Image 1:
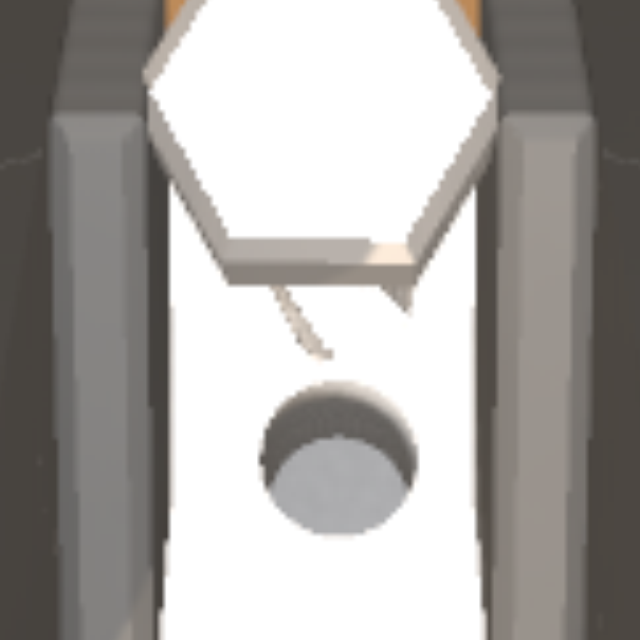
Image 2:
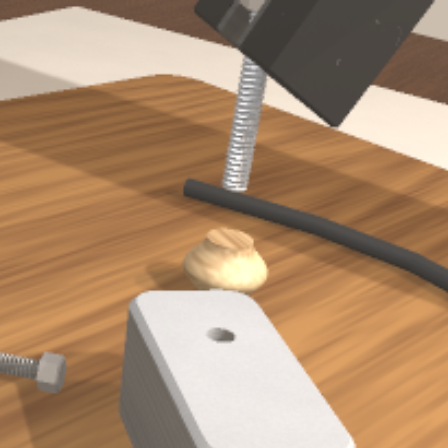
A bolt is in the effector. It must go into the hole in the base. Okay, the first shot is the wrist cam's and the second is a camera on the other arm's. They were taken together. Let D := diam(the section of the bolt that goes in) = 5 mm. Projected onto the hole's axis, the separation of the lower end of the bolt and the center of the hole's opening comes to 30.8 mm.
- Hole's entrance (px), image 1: (338, 458)
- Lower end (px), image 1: (337, 288)
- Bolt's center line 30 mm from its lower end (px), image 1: (323, 129)
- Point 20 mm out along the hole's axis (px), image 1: (339, 399)
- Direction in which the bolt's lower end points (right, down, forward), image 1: [0.01, 0.16, 0.99]
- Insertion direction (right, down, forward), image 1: [0.00, 0.17, 0.98]
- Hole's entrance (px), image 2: (220, 335)
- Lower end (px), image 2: (234, 187)
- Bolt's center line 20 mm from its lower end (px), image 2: (254, 72)
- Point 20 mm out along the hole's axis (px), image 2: (236, 242)
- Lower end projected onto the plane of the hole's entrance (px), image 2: (210, 335)
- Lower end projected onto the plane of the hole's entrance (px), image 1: (336, 399)
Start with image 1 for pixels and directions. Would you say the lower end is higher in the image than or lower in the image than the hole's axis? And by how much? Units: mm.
Higher, 2 mm
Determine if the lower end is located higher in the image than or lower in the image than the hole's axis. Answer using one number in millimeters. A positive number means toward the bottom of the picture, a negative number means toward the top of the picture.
-2
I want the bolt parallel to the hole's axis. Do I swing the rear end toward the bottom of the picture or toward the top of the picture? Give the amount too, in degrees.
Up, 0.7°
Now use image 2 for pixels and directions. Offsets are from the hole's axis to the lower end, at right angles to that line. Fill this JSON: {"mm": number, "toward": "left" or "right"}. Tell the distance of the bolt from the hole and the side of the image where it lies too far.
{"mm": 2, "toward": "left"}
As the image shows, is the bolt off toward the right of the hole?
No
